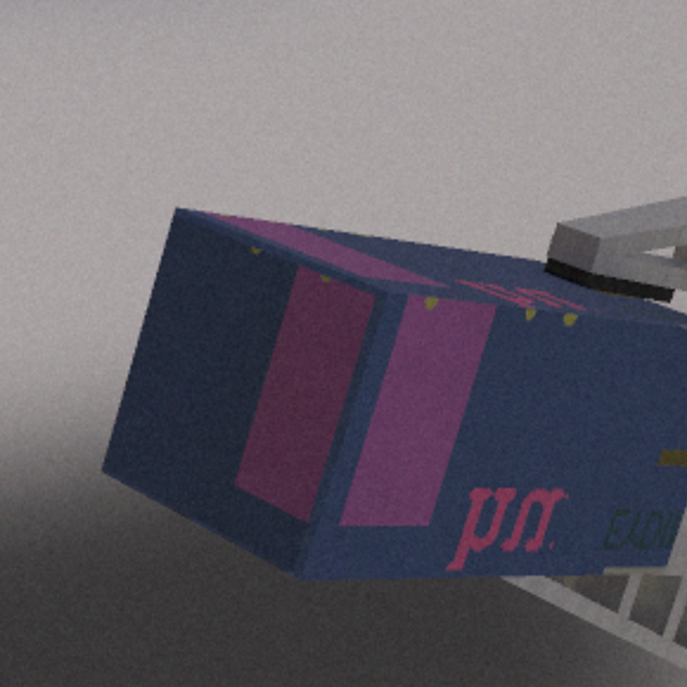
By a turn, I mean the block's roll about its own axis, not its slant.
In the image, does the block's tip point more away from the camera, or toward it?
Toward
